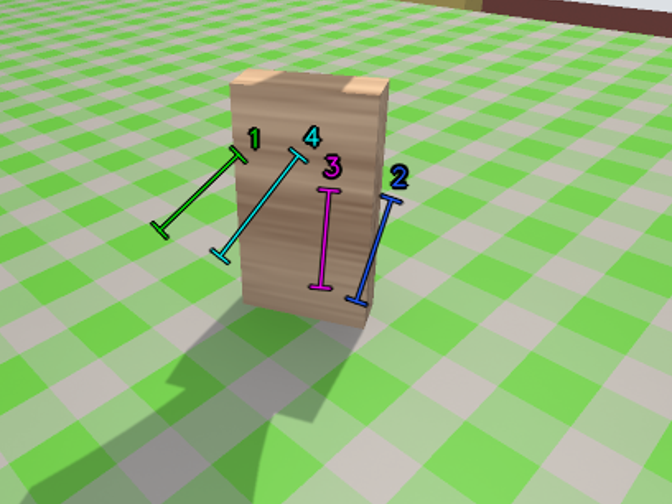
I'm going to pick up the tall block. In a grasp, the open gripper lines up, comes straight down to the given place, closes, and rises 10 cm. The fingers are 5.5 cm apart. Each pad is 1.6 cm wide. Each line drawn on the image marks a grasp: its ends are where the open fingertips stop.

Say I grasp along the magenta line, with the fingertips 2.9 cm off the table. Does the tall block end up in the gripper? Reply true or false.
true
